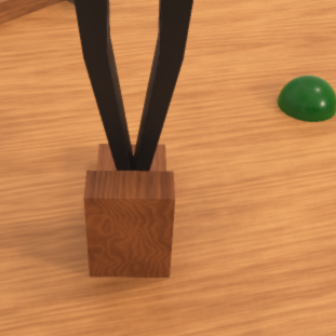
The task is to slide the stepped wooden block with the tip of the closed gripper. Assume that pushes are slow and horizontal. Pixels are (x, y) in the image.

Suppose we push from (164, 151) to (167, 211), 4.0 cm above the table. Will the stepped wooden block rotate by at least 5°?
Yes.
